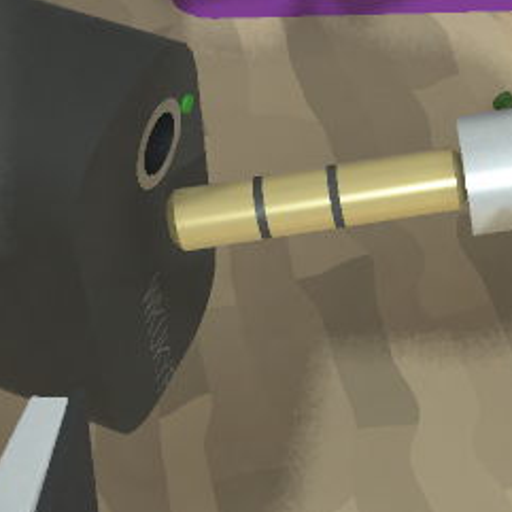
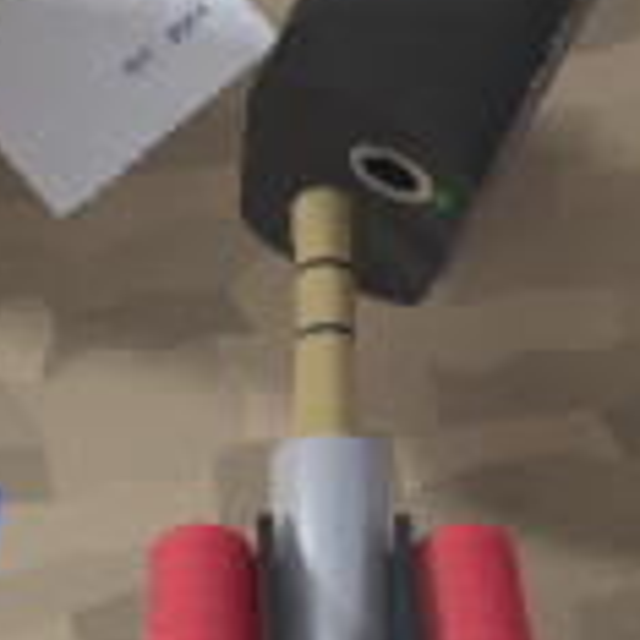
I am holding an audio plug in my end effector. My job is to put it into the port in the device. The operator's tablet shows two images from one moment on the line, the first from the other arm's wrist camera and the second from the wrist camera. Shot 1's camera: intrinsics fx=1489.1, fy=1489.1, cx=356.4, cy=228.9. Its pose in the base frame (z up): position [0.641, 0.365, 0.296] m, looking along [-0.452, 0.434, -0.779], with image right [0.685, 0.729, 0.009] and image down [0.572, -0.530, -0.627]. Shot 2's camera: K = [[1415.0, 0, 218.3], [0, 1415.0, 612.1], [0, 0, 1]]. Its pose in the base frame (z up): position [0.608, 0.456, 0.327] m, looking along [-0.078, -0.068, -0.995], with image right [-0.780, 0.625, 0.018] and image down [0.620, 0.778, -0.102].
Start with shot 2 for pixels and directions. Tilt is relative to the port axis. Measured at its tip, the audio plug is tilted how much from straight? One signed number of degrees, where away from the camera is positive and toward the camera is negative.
+12°
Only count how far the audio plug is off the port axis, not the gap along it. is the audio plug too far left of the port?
yes
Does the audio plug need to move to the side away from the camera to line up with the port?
No
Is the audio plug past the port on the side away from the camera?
Yes
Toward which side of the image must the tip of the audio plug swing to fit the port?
Right
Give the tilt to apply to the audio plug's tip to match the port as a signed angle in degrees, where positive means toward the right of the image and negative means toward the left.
+25°
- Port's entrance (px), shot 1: x=159, y=143
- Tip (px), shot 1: x=171, y=221
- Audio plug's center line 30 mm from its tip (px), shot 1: x=464, y=176
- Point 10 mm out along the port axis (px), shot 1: x=248, y=171
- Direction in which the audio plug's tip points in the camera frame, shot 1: [-0.99, 0.15, 0.07]
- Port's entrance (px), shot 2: x=391, y=173
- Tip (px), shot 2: x=322, y=197
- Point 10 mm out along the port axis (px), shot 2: x=350, y=255
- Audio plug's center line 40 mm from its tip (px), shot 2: x=329, y=549
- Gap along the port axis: 3.9 mm
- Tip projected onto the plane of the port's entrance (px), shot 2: x=338, y=166
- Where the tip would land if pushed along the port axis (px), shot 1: x=137, y=210
